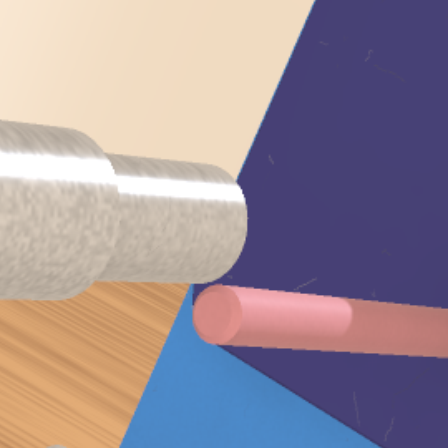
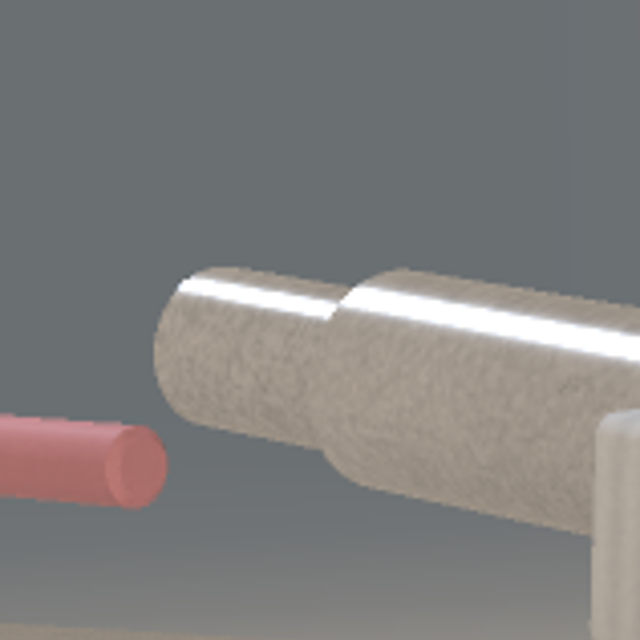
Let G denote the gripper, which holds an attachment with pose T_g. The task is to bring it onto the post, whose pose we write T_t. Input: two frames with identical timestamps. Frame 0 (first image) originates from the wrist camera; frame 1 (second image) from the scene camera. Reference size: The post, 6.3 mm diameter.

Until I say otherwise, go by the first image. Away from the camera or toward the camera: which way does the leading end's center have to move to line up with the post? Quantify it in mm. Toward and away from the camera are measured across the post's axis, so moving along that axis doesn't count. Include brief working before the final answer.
The first image: leading end at (202, 223), post at (212, 314)
The second image: leading end at (214, 345), post at (143, 467)
Let g be the gap along the axis, d the offset away from the first image's camera, and s the offset downward in the first image
s ≈ -9.0 mm
In the first image it looks 1.8 mm out along the axis: 0.57 g + 0.82 d + 0.04 s = 1.8
In the second image it looks 4.4 mm out along the axis: 0.66 g - 0.65 d + 0.38 s = 4.4
Solving: g = 8.6 mm, d = -3.3 mm
Answer: away, 3.3 mm
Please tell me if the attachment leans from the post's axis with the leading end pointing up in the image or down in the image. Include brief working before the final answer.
Leading end at (202, 223)
20 mm back along its center line: (59, 214)
If it were straight, that would be at (73, 204)
The difference has a component of 11.5 px down in the image
At about 11.2 px/mm, that's 11.5 / 11.2 = 1.0 mm
Its tail end leans asin(1.0 / 20) = 3° that way, so its leading end points up in the image
Answer: up
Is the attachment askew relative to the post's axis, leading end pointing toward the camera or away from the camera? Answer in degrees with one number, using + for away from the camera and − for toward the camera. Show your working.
Leading end at (202, 223)
20 mm back along its center line: (59, 214)
If it were straight, that would be at (73, 204)
The difference has a component of 14.0 px away from the camera
At about 8.54 px/mm, that's 14.0 / 8.54 = 1.6 mm
Its tail end leans asin(1.6 / 20) = 5° that way, so its leading end points toward the camera
Answer: -5
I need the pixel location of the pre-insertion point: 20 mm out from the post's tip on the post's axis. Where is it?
(93, 304)
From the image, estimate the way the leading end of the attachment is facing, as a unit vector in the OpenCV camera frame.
[0.72, -0.02, 0.69]
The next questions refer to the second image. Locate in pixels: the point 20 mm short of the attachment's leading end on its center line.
(389, 379)
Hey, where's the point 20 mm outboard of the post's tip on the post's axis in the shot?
(323, 483)
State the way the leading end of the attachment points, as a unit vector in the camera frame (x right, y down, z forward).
[-0.57, -0.23, 0.79]
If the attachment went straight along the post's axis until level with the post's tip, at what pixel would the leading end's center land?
(138, 341)
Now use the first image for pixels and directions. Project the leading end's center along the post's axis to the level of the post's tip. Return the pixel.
(250, 231)
